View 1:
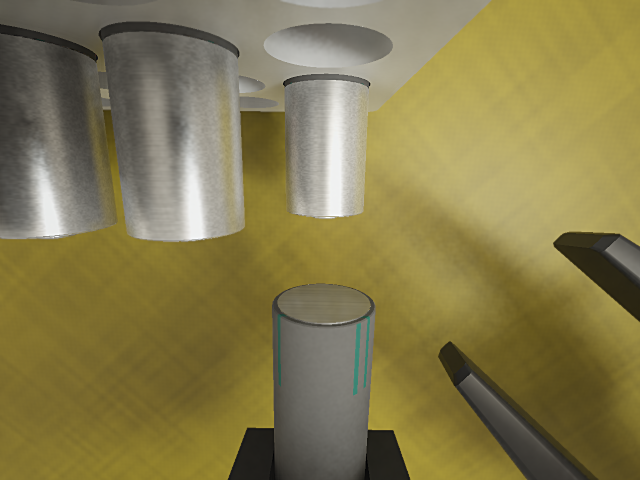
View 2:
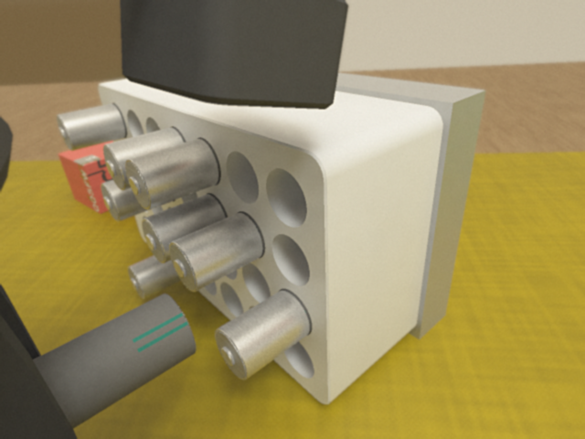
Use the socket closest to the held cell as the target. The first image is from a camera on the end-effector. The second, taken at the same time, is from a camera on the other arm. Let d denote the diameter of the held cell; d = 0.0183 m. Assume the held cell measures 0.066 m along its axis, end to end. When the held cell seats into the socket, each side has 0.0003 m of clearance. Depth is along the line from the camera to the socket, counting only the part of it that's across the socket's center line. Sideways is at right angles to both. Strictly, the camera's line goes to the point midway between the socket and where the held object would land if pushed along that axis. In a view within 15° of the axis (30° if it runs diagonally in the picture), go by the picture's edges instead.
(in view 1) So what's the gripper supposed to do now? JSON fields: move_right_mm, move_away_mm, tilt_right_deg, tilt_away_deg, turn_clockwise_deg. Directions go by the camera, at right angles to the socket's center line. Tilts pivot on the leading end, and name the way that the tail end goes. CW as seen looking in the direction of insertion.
{"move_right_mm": 0.0, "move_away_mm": -0.2, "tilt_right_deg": 0, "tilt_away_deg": 0, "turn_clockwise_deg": 0}
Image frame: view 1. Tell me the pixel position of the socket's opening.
x=328, y=49
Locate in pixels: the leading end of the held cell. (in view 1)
x=323, y=300
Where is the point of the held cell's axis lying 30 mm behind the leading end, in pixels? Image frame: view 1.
x=320, y=440
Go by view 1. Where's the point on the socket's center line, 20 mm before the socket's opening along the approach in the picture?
x=325, y=185
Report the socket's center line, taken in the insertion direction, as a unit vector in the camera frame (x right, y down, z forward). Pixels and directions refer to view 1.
[0.01, -0.97, -0.23]
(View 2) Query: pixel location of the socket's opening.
x=290, y=260
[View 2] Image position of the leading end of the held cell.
x=179, y=323
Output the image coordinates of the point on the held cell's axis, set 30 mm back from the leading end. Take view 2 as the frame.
x=62, y=388
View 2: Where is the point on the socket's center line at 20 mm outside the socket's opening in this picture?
x=240, y=288
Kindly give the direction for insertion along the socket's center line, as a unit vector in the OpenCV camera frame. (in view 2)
[0.75, -0.37, 0.55]
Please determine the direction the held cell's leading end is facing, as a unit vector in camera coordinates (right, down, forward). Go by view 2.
[0.75, -0.36, 0.55]
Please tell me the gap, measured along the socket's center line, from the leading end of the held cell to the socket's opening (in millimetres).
40.3 mm
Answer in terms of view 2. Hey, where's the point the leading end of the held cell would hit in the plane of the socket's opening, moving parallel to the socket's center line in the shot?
x=290, y=260
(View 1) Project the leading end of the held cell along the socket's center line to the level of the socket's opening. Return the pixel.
x=328, y=50
